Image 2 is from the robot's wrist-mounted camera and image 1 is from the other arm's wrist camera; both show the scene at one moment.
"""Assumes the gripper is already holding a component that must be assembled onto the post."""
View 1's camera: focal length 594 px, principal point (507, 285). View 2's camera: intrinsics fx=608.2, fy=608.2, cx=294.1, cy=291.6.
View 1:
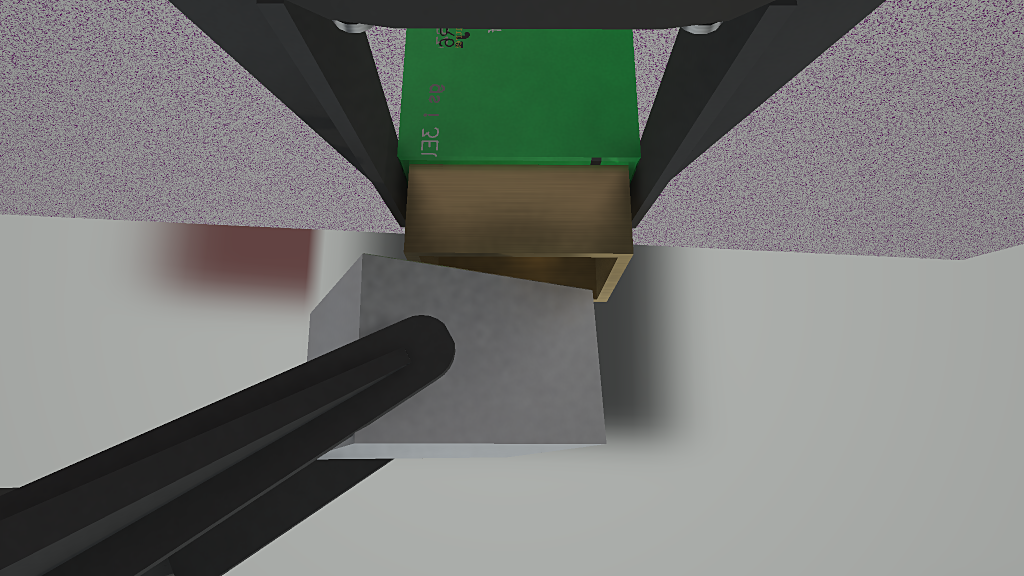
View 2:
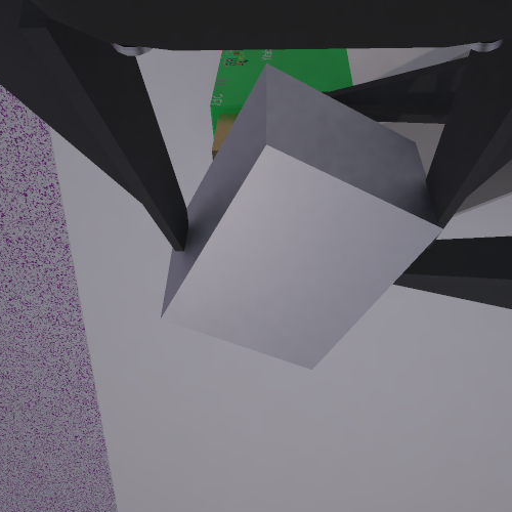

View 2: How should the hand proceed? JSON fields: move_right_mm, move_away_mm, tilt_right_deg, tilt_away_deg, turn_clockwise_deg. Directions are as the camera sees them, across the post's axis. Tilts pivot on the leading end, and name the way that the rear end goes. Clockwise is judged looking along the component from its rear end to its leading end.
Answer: {"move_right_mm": -1.2, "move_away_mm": 16.6, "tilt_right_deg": -2, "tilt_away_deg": -3, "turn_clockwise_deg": -30}
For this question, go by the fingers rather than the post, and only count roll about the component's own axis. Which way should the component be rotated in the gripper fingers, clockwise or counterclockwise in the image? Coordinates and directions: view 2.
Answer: Counterclockwise
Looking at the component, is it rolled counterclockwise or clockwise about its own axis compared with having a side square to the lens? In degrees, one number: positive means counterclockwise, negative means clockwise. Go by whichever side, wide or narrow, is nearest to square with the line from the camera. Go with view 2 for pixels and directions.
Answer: -32
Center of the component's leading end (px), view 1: (447, 301)
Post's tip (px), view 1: (517, 280)
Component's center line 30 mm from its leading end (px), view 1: (448, 431)
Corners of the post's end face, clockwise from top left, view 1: (403, 252), (633, 253), (606, 301), (427, 300)
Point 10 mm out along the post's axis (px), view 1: (517, 320)
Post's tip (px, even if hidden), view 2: (284, 225)
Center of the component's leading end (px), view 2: (289, 187)
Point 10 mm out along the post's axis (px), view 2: (284, 246)
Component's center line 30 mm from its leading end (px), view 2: (292, 263)
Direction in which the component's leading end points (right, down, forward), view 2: [-0.03, -0.71, 0.71]
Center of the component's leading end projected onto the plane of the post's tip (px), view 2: (289, 175)
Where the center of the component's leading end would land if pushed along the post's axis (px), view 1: (448, 277)
